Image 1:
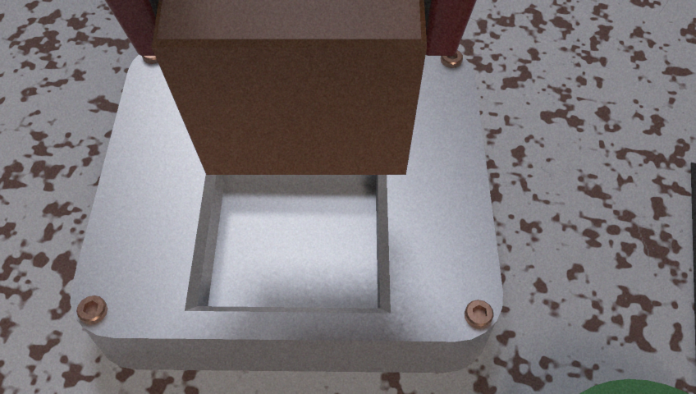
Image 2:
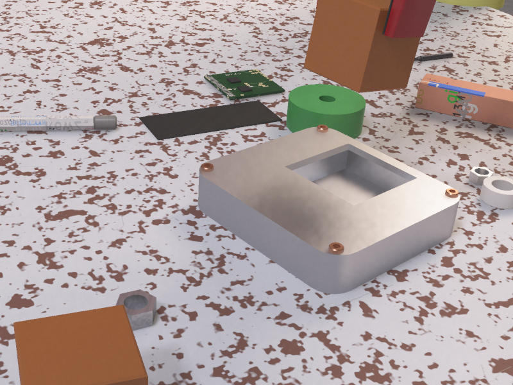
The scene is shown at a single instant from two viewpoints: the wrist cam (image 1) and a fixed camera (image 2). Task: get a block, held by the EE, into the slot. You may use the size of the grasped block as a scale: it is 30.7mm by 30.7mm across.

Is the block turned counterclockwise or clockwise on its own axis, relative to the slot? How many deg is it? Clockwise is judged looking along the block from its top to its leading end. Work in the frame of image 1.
0°
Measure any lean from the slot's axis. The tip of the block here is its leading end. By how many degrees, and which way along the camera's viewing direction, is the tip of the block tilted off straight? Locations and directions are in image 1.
9° away from the camera
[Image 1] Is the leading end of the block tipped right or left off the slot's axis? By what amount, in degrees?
right, 2°
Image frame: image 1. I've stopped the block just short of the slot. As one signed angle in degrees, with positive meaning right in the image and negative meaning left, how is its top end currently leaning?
-2°
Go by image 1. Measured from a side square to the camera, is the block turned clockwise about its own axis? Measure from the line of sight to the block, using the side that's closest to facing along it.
yes
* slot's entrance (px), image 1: (293, 224)
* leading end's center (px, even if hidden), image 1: (308, 93)
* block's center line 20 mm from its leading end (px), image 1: (300, 12)
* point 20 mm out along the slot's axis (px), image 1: (287, 169)
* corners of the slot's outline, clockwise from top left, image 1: (217, 154), (377, 156), (380, 304), (195, 302)
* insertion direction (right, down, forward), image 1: [-0.01, 0.56, 0.83]
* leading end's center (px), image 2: (354, 78)
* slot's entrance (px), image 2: (351, 172)
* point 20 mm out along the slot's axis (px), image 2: (356, 130)
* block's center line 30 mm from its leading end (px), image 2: (373, 6)
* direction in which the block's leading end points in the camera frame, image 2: [-0.19, 0.90, 0.40]
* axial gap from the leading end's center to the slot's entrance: 41.4 mm
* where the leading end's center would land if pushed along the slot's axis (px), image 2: (343, 167)
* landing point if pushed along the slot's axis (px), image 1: (316, 225)
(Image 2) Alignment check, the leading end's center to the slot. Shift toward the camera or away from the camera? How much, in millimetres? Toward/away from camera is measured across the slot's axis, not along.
toward, 3.3 mm
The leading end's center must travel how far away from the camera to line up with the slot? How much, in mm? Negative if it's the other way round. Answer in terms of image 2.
-3.3
